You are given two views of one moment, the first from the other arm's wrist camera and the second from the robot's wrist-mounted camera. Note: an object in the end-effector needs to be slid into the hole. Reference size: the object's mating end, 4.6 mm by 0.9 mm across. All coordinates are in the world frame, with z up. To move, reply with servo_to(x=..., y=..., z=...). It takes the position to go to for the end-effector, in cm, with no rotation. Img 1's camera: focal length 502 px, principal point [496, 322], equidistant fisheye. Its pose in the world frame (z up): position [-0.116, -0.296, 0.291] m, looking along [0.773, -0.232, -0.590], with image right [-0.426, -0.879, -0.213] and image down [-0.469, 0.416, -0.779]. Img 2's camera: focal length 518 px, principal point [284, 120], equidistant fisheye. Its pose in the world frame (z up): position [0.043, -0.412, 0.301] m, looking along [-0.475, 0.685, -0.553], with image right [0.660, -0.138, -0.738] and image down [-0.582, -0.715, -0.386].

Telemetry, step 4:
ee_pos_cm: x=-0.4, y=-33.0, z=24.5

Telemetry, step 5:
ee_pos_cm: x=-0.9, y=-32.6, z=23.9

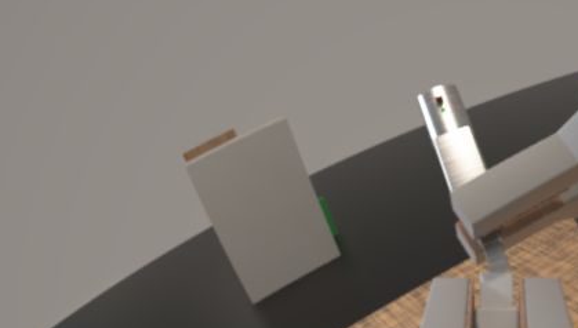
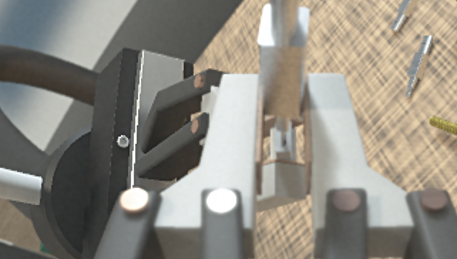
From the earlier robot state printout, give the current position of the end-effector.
x=-0.9, y=-32.6, z=23.9
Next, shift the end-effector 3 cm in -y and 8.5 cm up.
servo_to(x=-0.9, y=-35.6, z=32.4)
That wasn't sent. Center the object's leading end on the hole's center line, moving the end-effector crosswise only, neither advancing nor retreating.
servo_to(x=-0.9, y=-32.5, z=23.9)
